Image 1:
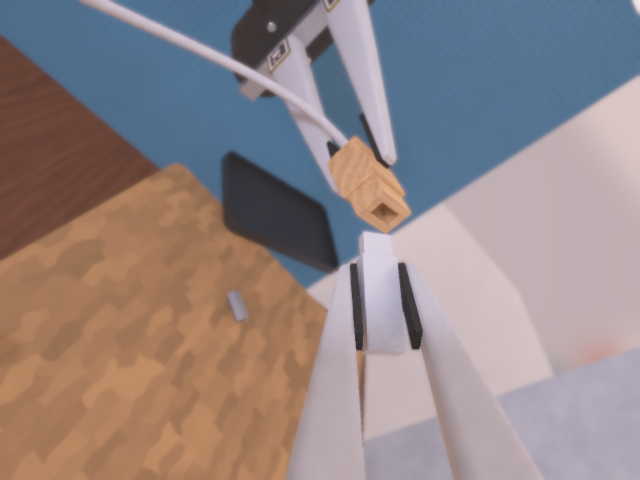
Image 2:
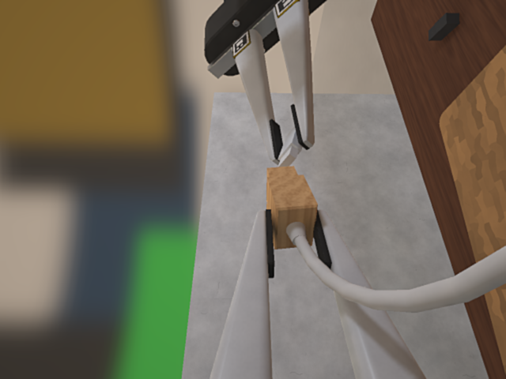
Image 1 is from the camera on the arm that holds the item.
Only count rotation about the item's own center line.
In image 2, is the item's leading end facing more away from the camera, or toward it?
Toward

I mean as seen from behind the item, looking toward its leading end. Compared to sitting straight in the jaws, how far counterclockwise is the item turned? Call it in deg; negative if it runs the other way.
-18

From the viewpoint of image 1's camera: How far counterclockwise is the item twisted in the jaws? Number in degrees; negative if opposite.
-18

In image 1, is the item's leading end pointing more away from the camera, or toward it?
Away

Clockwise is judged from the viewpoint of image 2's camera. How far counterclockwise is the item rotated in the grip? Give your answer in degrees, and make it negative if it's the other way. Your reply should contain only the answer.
18
